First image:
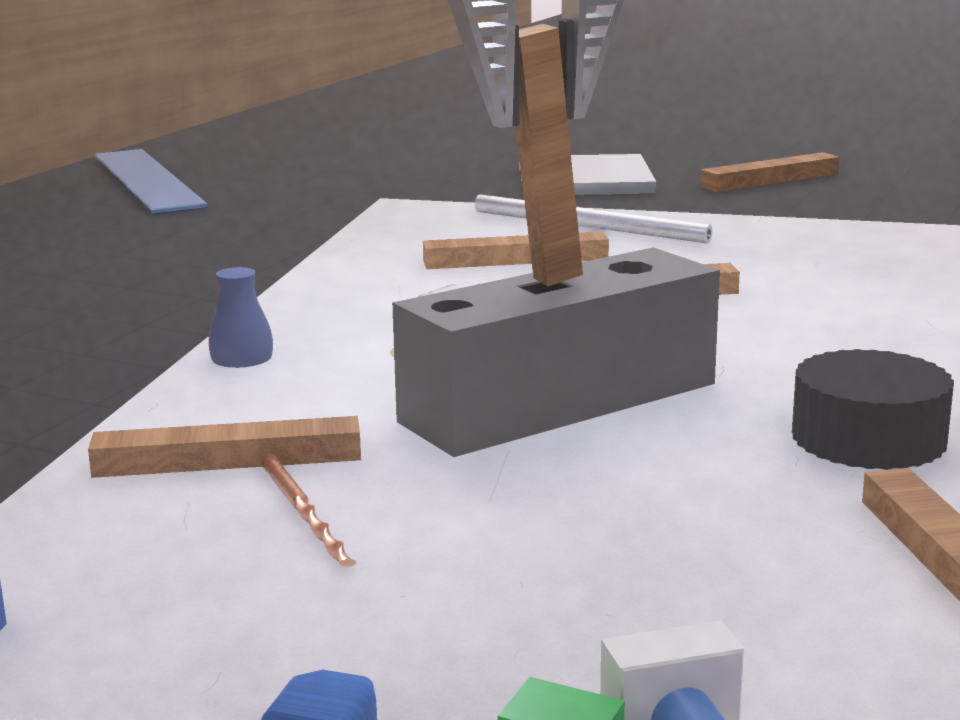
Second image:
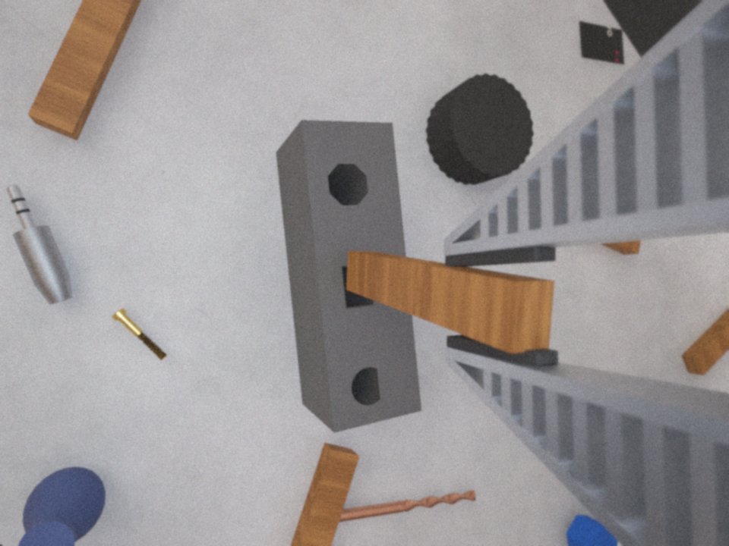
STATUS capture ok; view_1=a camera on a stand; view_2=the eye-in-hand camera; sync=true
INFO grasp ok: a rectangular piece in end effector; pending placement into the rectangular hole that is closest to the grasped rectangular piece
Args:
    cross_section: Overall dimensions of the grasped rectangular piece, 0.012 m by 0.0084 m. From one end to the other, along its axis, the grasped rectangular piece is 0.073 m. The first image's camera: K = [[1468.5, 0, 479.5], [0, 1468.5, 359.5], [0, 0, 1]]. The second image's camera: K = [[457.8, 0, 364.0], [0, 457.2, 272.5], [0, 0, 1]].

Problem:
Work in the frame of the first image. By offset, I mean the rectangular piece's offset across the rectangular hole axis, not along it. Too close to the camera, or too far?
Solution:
Too far.

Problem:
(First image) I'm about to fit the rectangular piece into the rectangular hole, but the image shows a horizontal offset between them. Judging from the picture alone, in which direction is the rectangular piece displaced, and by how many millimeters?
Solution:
Right, 3.9 mm.

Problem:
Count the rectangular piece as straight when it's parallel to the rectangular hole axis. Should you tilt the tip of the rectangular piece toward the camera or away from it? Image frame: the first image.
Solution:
toward

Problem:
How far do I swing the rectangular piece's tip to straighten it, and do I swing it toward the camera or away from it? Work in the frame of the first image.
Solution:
5°, toward the camera

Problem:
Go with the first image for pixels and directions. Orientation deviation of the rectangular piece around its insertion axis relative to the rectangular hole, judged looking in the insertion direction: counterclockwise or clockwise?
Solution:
clockwise

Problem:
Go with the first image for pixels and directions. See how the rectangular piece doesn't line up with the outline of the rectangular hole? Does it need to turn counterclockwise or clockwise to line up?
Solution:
counterclockwise

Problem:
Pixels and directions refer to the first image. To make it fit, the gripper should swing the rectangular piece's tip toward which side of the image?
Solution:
Left

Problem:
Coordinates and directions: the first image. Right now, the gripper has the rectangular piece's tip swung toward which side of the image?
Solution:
Right

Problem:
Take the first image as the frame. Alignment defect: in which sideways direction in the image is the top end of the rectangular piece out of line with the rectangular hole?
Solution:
Left
